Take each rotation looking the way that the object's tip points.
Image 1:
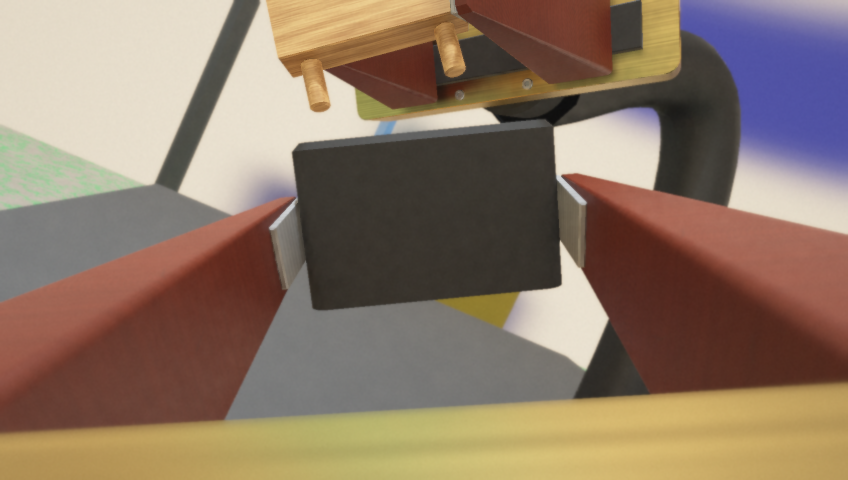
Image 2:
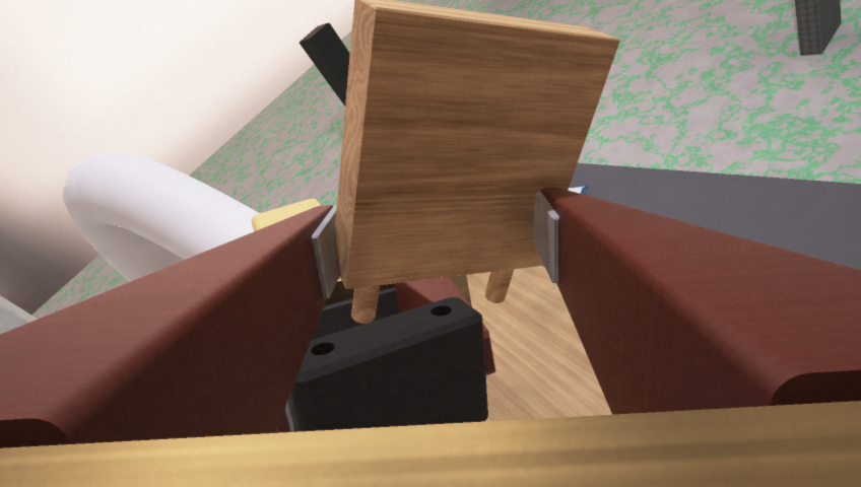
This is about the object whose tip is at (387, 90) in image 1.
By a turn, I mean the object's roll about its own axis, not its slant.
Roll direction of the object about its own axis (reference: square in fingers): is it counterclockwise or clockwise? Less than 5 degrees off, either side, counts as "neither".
Counterclockwise

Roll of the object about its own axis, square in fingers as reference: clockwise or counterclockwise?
Counterclockwise
